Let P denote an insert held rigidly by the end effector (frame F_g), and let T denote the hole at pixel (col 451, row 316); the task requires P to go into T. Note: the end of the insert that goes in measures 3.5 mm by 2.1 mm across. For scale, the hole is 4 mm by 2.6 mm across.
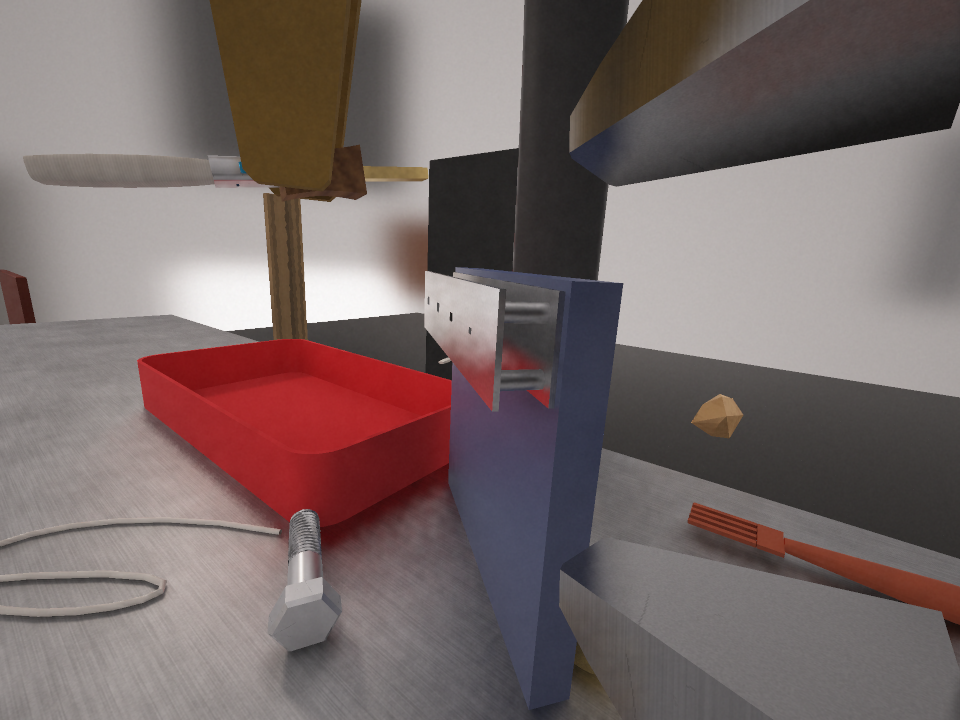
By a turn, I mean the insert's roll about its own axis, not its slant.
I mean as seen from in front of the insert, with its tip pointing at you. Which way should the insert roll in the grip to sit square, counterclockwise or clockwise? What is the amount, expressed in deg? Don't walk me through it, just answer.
1° clockwise
